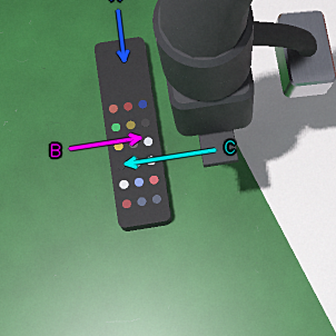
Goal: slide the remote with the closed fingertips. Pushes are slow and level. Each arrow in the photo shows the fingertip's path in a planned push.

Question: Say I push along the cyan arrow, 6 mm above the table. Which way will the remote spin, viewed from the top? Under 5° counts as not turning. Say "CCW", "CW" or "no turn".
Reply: CW
